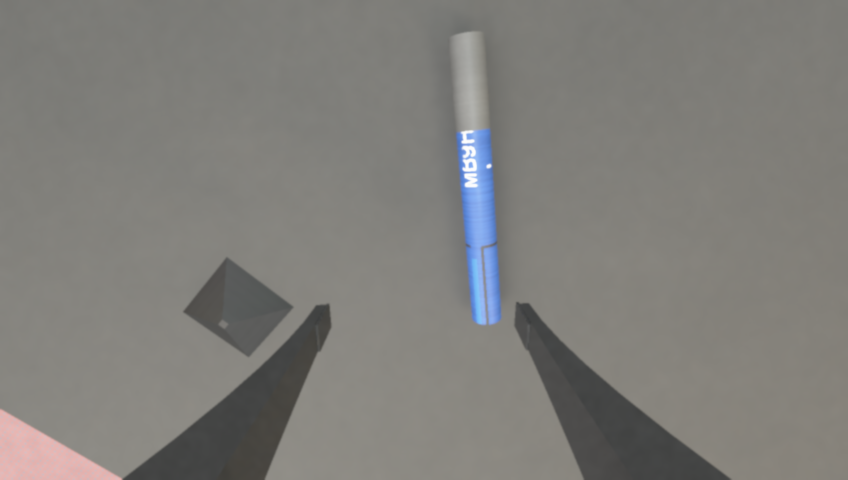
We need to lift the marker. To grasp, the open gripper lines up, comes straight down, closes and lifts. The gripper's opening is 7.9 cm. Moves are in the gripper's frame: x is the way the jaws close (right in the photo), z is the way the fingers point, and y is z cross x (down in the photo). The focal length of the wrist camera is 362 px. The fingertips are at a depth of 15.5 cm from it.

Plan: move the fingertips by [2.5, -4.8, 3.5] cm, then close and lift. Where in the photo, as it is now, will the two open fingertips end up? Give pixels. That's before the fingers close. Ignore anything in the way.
[392, 189] and [556, 188]

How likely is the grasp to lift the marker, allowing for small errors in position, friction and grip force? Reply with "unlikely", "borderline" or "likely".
unlikely

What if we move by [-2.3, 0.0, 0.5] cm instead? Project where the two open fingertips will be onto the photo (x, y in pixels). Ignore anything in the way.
[282, 309] and [460, 308]

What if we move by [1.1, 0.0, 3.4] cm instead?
[367, 282] and [520, 281]

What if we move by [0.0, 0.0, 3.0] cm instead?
[344, 286] and [500, 284]

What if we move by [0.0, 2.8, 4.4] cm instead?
[353, 321] and [492, 320]

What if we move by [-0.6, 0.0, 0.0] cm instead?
[317, 315] and [501, 313]

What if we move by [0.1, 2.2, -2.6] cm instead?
[321, 400] and [530, 398]

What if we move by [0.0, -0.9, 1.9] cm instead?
[338, 277] and [506, 276]
